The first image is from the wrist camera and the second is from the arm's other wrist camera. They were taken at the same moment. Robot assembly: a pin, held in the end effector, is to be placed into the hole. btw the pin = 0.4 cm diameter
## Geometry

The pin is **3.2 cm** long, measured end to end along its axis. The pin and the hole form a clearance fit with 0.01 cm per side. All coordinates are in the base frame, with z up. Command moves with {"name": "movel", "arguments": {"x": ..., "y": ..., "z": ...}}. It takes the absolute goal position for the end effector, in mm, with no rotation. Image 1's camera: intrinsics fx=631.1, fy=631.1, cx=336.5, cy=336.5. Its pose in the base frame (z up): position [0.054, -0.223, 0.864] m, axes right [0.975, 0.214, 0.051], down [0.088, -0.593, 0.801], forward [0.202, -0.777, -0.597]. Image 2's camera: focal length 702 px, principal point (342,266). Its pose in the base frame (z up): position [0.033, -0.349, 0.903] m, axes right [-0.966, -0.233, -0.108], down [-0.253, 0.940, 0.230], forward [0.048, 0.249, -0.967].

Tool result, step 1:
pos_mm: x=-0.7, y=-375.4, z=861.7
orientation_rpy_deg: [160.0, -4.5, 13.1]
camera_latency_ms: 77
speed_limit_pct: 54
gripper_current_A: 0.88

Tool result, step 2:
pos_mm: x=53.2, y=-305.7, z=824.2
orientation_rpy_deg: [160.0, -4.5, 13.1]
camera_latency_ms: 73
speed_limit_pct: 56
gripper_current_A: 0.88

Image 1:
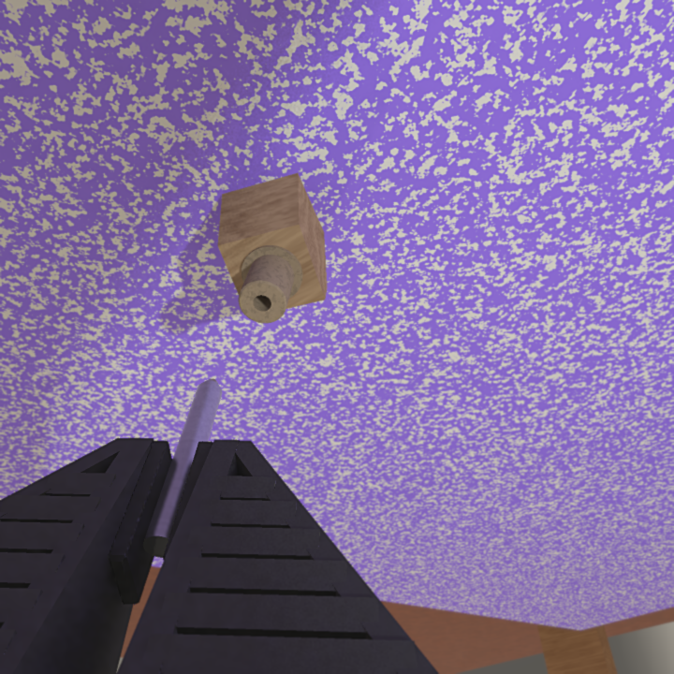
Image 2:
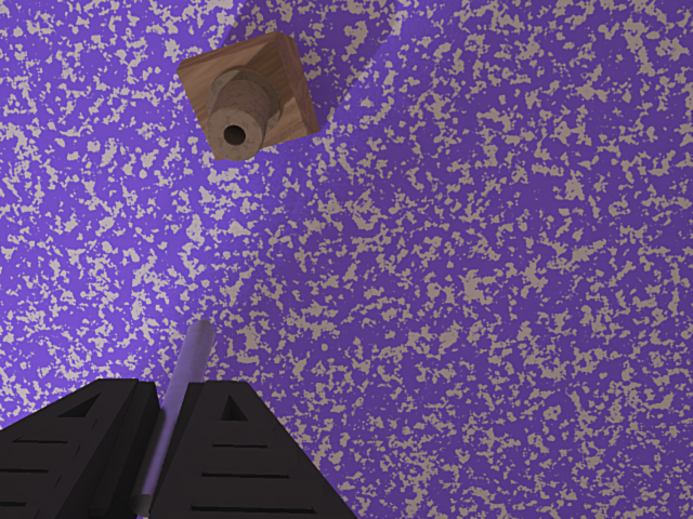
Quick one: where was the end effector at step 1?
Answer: x=-0.7, y=-375.4, z=861.7

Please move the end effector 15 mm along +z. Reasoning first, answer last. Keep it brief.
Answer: Now at x=53.2, y=-305.7, z=824.2
Move by x=0.0, y=0.0, z=15.0
x: 53.2 + 0.0 = 53.2
y: -305.7 + 0.0 = -305.7
z: 824.2 + 15.0 = 839.2
So: {"name": "movel", "arguments": {"x": 53.2, "y": -305.7, "z": 839.2}}

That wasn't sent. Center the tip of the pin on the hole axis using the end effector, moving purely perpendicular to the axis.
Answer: {"name": "movel", "arguments": {"x": 55.2, "y": -314.3, "z": 827.7}}
